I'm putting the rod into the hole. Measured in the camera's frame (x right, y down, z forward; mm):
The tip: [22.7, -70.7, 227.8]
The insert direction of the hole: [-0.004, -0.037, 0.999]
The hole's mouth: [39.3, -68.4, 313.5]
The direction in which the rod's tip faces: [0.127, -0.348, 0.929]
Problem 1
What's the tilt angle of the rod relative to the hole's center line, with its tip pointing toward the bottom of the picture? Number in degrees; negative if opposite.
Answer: -18
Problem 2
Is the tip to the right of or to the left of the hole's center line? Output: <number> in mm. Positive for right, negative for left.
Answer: -17.0
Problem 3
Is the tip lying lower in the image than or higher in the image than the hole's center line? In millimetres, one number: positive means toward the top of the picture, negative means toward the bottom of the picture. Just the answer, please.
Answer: 5.5
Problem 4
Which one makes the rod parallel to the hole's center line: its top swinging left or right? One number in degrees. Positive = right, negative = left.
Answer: 8
